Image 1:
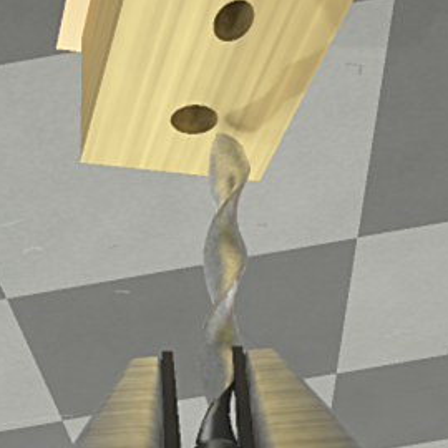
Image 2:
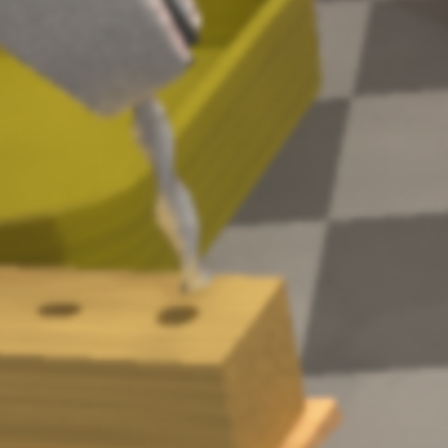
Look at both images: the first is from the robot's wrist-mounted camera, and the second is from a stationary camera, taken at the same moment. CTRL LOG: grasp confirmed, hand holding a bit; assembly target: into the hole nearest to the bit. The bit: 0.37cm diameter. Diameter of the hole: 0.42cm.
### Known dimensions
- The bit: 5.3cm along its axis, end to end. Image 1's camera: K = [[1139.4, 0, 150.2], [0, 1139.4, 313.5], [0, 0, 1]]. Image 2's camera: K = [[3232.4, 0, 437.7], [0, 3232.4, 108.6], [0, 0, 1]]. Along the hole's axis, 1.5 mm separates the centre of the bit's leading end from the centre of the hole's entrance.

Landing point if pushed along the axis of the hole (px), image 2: (198, 298)
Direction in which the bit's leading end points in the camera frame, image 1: [0.07, -0.85, 0.53]
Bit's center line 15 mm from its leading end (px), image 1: (224, 288)
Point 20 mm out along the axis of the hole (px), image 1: (204, 325)
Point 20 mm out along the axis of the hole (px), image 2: (142, 127)
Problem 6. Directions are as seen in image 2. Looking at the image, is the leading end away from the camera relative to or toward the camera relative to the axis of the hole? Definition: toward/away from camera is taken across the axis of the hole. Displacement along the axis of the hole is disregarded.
Away
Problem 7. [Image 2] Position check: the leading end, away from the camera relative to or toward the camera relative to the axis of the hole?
Away
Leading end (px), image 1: (230, 144)
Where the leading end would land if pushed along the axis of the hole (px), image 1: (229, 130)
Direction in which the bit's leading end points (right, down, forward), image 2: [0.21, 0.85, 0.48]
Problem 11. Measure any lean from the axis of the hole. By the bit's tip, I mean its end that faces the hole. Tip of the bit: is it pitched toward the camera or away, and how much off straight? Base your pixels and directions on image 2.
Away, 4°
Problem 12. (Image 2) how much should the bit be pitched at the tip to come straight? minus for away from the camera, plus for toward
+4°
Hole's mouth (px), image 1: (194, 119)
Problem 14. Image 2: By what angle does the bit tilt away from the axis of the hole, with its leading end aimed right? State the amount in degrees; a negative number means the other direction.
5
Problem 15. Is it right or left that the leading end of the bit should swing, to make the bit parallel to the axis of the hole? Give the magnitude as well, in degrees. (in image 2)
Left, 5°
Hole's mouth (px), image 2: (177, 315)
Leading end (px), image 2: (196, 284)
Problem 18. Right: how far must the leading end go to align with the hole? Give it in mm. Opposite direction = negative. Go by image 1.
-3
